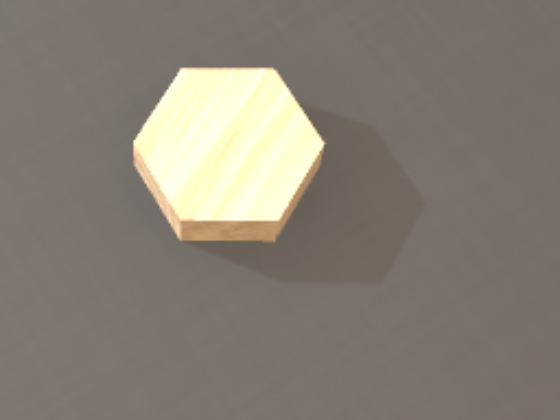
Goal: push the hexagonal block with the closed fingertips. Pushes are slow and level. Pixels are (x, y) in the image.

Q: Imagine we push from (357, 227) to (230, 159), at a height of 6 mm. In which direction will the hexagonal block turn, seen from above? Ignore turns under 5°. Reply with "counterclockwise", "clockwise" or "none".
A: none
